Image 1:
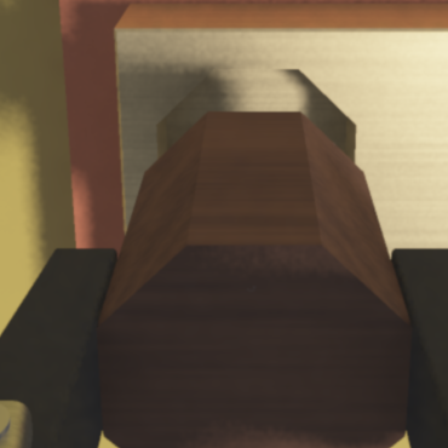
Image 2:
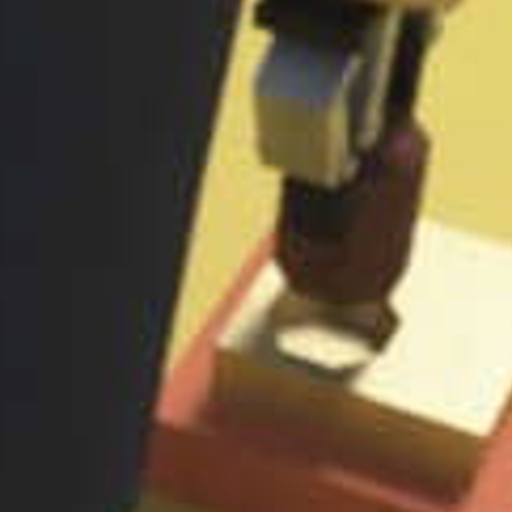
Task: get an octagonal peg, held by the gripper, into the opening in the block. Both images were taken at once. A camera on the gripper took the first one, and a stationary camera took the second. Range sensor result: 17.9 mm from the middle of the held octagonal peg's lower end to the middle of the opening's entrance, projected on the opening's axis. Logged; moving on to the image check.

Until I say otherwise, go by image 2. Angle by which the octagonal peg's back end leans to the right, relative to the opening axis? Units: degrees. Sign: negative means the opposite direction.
-0.1
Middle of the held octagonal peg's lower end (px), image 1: [254, 213]
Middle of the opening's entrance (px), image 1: [256, 163]
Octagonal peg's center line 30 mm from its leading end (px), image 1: [254, 338]
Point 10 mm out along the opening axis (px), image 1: [256, 189]
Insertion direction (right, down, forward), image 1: [0.00, -0.29, 0.96]
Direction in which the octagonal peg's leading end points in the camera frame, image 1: [0.00, -0.29, 0.96]
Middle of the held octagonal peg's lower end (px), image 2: [340, 263]
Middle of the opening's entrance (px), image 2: [333, 317]
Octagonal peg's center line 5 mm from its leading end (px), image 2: [343, 247]
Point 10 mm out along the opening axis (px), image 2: [337, 287]
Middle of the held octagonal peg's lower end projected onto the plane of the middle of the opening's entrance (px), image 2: [332, 318]
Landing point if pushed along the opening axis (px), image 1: [254, 163]

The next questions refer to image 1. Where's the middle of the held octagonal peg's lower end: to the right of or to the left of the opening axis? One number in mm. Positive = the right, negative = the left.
-0.3
